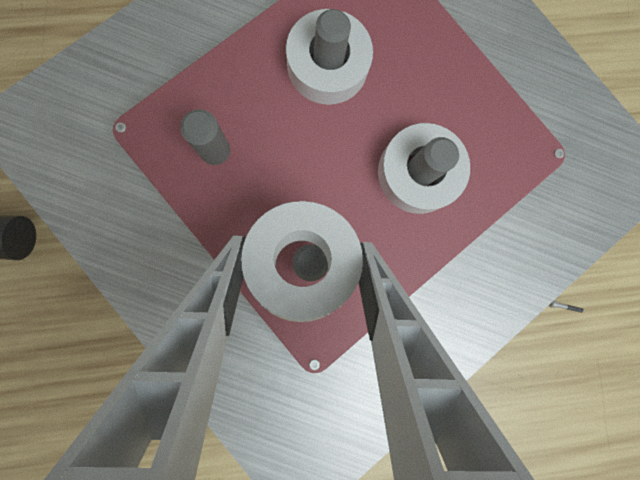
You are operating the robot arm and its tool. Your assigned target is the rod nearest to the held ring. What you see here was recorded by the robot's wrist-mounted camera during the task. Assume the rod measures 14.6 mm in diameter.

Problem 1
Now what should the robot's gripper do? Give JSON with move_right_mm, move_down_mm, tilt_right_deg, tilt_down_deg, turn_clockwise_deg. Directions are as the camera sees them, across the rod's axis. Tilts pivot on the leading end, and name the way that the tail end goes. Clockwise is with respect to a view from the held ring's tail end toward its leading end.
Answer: {"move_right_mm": 3.7, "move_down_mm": -1.3, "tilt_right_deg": -1, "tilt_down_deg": 11, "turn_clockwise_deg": 0}

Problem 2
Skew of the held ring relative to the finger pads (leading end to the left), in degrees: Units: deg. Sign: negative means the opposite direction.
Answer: 0.0

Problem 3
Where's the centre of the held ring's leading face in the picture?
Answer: [301, 265]

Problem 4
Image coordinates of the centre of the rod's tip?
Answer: [311, 262]

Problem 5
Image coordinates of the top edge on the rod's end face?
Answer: [311, 248]

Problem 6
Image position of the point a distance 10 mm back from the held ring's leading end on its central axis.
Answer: [302, 259]

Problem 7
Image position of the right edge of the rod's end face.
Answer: [324, 262]

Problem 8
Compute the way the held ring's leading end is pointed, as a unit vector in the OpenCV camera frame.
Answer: [-0.07, 0.27, 0.96]

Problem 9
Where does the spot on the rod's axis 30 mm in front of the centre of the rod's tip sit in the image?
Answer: [314, 260]

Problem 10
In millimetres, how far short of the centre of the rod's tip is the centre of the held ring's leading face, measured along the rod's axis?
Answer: Hard to tell when looking along the axis: about 0 to 15 mm. A look from the side would settle it.

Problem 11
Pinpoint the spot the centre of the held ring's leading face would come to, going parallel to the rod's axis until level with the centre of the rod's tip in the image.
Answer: [301, 266]
